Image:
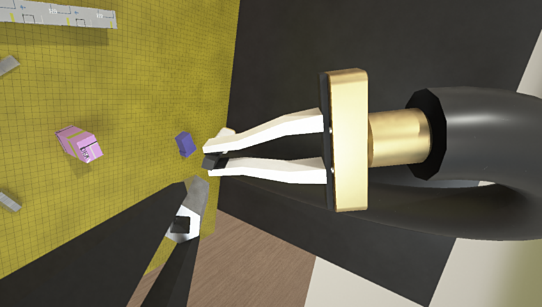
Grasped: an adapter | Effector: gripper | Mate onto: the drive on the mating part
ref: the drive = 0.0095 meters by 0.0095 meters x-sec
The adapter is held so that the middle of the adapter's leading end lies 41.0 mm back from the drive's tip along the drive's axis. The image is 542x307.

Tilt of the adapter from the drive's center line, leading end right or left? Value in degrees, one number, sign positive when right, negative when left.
-10

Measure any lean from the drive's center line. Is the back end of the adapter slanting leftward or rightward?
It slants rightward.

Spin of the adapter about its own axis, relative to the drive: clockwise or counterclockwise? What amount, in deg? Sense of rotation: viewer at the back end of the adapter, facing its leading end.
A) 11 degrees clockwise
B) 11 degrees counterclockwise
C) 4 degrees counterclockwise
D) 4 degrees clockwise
B

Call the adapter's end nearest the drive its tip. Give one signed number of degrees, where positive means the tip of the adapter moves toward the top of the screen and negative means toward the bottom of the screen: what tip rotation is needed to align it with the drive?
7

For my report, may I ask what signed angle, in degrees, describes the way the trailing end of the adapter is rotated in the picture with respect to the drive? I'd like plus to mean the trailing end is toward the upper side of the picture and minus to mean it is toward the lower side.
+7°

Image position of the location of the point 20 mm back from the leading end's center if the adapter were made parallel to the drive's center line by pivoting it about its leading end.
(184, 205)

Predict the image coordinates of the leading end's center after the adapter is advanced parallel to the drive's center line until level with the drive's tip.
(210, 165)

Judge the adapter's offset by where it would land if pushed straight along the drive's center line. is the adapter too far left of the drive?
no

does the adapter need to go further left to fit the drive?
yes

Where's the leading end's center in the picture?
(194, 189)
